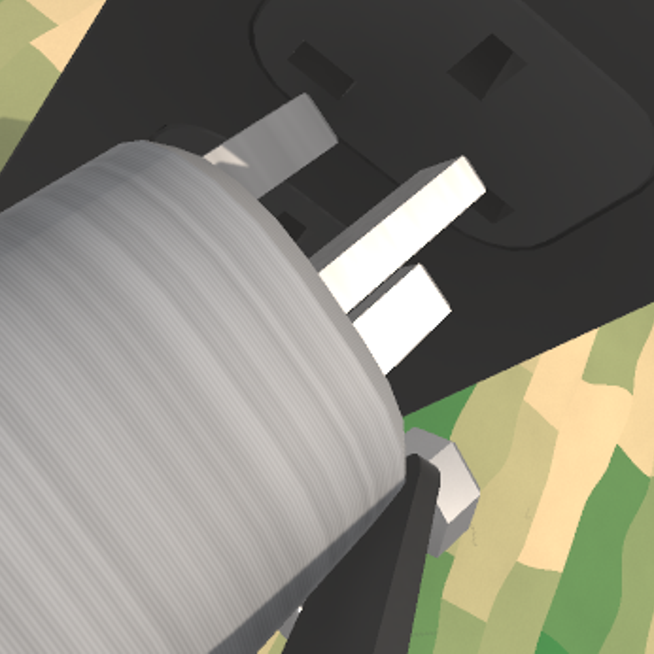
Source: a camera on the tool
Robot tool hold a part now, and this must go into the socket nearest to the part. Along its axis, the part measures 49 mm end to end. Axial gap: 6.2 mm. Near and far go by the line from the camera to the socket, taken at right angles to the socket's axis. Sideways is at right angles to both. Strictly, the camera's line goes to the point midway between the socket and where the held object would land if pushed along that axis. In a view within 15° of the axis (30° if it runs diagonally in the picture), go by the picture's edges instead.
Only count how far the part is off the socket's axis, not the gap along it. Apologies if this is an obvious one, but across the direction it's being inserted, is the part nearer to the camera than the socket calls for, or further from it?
further

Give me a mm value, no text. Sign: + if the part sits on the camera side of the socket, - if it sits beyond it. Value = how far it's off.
-7

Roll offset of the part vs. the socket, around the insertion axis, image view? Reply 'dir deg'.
cw 8

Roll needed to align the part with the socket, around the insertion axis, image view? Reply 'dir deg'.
ccw 8

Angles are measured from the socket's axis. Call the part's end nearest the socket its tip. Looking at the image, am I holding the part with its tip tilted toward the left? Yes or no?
No

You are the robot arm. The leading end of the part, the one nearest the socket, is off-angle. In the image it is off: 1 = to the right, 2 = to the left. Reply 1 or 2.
1

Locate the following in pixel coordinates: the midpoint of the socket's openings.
[447, 100]

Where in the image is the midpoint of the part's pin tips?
[417, 189]

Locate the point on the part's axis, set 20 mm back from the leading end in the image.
[247, 327]

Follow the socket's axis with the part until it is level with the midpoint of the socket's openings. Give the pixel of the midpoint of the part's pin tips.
[445, 146]

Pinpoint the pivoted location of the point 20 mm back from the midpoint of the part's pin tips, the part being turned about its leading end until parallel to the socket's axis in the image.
[302, 364]
